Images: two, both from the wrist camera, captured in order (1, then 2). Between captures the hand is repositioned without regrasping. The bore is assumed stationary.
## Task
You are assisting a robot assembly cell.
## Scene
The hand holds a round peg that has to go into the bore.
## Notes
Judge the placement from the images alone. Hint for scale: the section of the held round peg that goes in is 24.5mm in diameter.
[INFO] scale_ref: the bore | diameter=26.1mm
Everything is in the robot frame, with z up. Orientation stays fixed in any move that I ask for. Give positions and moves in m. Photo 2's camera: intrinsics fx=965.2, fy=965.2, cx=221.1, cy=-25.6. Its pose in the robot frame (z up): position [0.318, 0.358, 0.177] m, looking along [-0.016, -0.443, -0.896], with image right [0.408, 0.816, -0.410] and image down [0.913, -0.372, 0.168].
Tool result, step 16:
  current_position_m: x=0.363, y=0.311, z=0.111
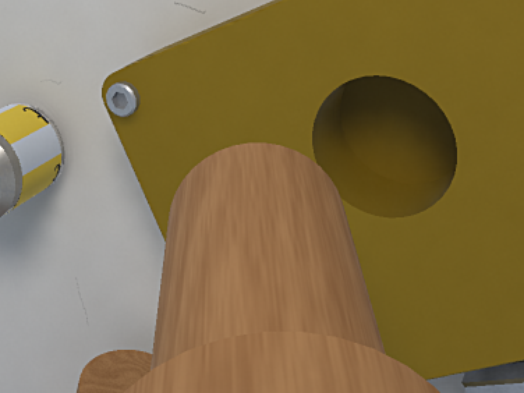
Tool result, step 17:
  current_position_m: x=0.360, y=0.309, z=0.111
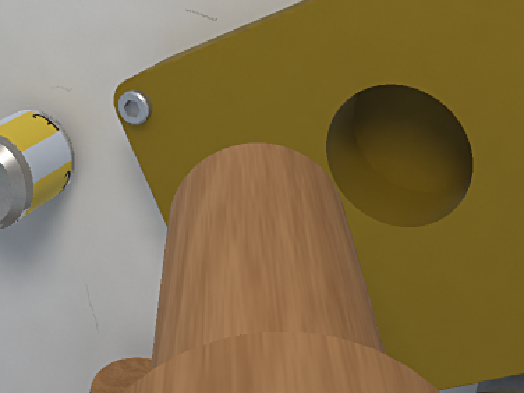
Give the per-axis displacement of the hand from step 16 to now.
x=-0.003, y=-0.002, z=0.000

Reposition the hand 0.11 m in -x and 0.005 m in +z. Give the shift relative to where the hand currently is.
x=-0.110, y=0.000, z=0.005
